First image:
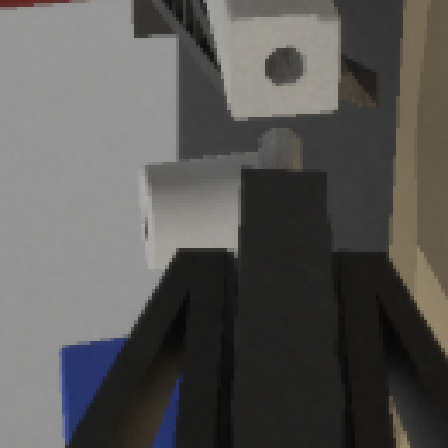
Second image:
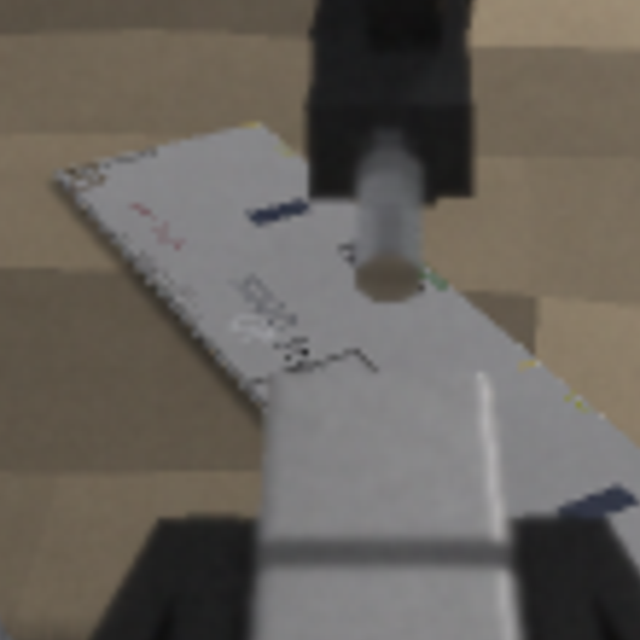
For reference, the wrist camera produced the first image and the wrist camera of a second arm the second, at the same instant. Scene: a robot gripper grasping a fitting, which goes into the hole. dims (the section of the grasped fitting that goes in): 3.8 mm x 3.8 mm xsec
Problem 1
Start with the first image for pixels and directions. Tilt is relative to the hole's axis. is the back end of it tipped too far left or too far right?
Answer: left
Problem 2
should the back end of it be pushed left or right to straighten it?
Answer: right
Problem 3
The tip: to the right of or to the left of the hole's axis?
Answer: left
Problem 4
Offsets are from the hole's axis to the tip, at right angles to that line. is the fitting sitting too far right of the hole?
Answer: no
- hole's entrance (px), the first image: x=285, y=66
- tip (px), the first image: x=280, y=144
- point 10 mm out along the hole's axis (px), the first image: x=302, y=119
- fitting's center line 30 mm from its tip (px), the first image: x=283, y=403
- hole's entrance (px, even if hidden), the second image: x=379, y=469
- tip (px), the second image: x=388, y=279
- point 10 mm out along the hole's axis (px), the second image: x=377, y=349
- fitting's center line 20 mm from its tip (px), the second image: x=391, y=64
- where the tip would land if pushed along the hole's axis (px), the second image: x=393, y=425
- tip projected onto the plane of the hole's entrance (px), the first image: x=260, y=73
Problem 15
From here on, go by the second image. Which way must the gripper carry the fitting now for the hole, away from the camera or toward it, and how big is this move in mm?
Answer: Away from the camera, 2.6 mm.
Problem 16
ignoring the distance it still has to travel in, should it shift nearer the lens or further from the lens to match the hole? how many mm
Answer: further from the lens, 2.6 mm
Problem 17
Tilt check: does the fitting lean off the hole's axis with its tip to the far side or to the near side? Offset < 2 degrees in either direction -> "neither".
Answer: far side
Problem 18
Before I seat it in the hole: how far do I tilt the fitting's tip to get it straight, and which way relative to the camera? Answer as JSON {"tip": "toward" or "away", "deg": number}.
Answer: {"tip": "toward", "deg": 9}
